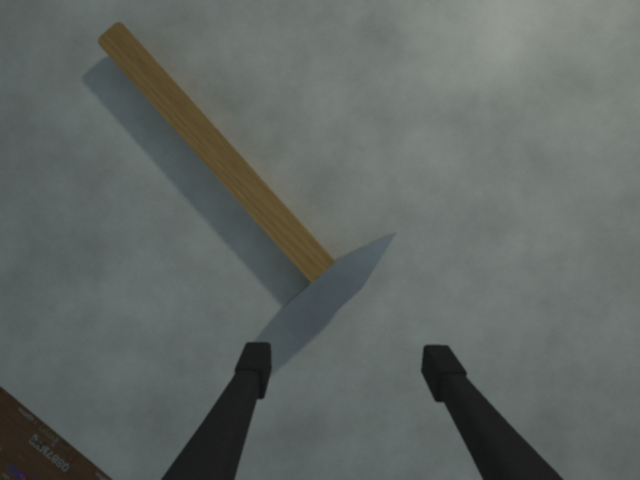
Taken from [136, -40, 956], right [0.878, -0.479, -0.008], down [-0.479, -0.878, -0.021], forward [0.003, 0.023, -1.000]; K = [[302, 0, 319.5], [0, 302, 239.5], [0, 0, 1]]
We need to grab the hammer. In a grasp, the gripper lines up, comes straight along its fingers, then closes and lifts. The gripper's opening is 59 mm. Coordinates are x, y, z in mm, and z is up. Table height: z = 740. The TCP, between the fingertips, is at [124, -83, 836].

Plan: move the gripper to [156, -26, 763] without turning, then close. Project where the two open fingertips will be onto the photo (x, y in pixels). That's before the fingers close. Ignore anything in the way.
[294, 212] and [386, 213]

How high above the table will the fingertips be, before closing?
23 mm

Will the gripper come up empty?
Yes.
